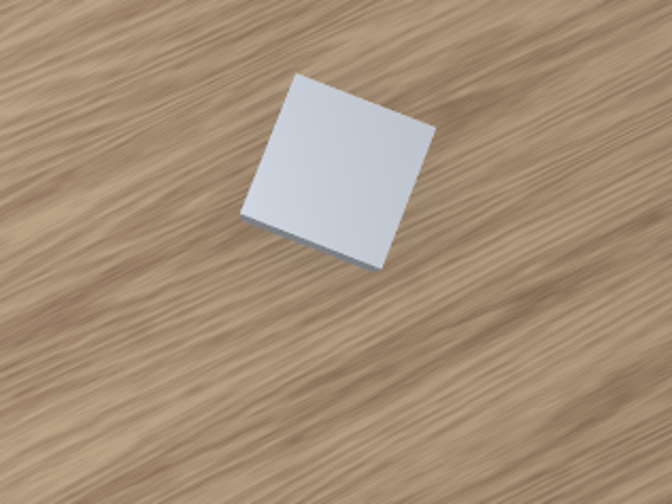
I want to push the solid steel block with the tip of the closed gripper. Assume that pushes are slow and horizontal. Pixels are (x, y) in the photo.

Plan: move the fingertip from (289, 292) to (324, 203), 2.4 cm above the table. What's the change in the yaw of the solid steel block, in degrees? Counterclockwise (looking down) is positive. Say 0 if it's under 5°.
0
